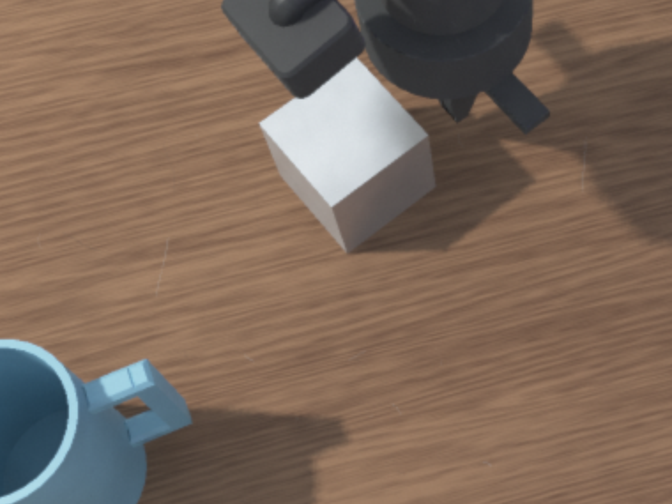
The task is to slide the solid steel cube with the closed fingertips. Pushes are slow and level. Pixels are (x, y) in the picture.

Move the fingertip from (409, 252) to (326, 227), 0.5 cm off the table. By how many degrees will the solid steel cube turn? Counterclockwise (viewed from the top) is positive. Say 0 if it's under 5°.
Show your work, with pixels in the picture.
In the picture, it goes mostly left.
The center of mass is at (350, 156). Projected to the push's height, it's at (356, 176).
The push's line passes below the center of mass.
Pushing left, below the center of mass, turns it clockwise.
Answer: -33
